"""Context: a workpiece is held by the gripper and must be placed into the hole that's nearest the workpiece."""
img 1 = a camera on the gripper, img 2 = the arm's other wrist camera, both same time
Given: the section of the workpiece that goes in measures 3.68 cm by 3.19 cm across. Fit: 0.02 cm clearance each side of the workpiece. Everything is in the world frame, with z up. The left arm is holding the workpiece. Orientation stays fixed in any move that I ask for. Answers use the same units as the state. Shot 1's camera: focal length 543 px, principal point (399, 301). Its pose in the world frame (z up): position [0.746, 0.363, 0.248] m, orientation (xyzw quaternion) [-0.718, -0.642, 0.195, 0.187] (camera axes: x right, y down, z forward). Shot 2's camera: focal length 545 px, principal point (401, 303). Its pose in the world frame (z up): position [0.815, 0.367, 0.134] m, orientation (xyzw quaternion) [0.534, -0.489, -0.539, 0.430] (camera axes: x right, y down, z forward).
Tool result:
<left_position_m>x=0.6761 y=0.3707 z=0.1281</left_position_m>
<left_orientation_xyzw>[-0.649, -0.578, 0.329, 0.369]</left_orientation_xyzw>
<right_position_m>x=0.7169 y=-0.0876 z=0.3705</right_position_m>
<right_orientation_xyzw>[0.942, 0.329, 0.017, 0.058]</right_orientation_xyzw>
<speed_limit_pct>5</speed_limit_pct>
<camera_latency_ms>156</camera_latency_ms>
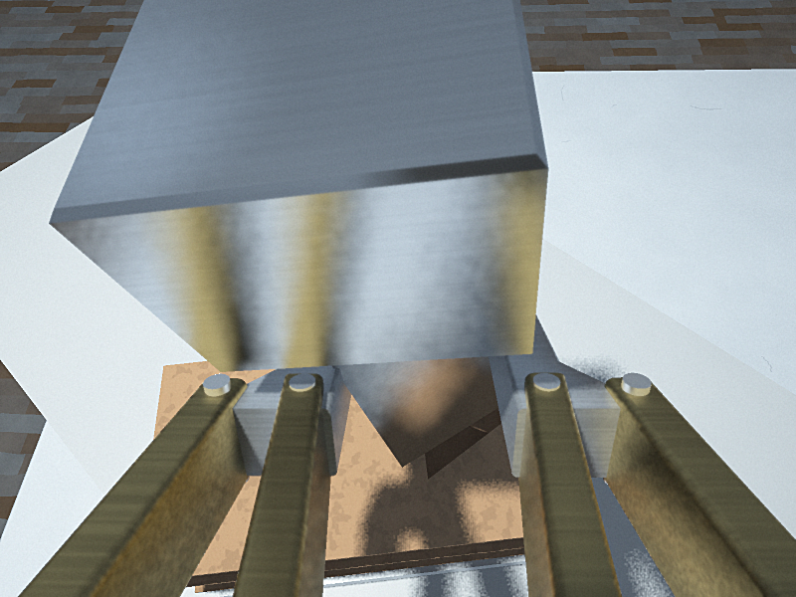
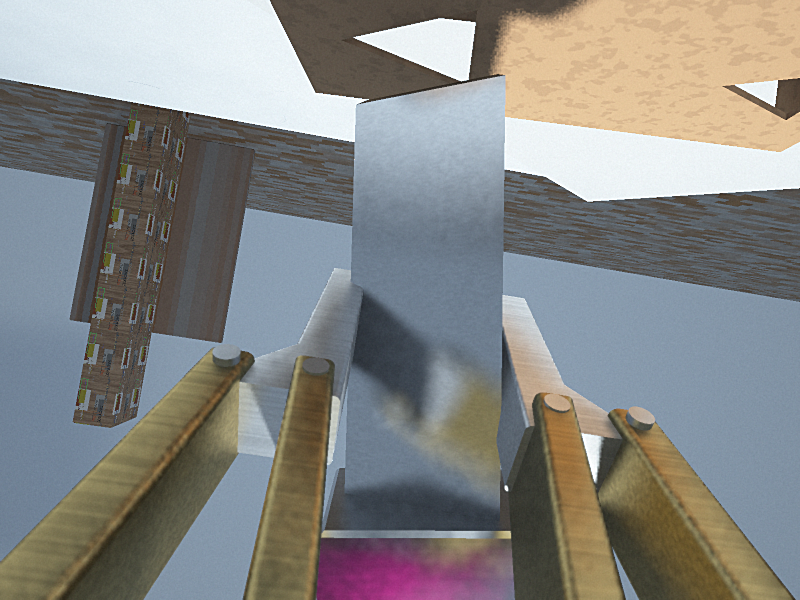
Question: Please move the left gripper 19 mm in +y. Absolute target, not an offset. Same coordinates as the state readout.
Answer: x=0.6761 y=0.3897 z=0.1281
